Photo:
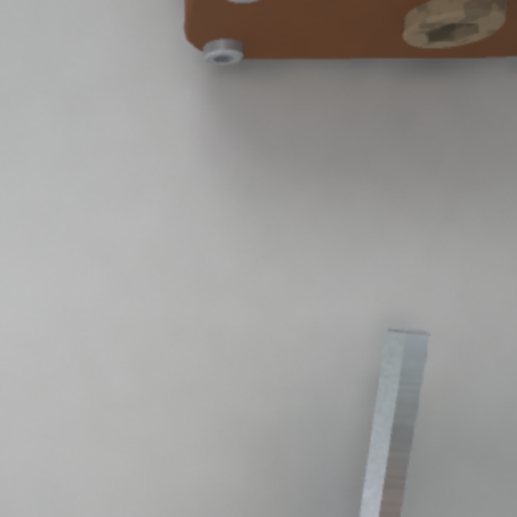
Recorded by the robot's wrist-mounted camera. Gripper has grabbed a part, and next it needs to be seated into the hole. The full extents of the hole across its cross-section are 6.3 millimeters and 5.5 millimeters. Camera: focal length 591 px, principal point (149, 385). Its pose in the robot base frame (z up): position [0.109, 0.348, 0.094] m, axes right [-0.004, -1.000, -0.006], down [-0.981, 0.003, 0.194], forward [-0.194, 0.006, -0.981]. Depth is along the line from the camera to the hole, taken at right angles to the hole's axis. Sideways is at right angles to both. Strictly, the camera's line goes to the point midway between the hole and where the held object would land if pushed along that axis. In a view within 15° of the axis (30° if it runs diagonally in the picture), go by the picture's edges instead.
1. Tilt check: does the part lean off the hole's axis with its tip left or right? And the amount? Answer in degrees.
4° right

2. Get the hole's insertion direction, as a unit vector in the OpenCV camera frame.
[0.00, -0.98, -0.19]

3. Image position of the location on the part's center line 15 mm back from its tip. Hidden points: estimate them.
(392, 438)

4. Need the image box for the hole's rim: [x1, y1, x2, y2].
[425, 23, 478, 41]

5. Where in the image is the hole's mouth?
(452, 32)

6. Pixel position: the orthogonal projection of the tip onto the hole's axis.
(426, 331)

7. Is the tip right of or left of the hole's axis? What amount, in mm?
2.1 mm left

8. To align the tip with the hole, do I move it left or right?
right

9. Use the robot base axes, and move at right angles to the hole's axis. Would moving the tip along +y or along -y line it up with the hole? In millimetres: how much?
1.2 mm -y

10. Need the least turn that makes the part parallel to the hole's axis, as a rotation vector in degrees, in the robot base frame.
[0, 0, 4]

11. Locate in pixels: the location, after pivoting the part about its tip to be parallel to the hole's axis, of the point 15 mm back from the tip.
(399, 438)

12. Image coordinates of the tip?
(408, 329)

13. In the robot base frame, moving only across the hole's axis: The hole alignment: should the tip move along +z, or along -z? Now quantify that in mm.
2.3 mm +z

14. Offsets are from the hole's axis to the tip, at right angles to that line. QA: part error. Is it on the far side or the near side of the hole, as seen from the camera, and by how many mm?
Far side, 1.6 mm

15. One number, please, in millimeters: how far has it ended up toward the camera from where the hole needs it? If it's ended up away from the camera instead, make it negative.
-1.6 mm

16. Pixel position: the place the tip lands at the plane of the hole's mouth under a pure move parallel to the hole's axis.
(432, 40)

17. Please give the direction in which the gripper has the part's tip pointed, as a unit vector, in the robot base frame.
[1.00, -0.07, 0.00]

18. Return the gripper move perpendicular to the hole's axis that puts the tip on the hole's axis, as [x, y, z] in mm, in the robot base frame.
[0.0, -1.2, 2.3]

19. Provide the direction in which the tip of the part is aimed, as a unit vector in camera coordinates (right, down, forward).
[0.07, -0.98, -0.19]
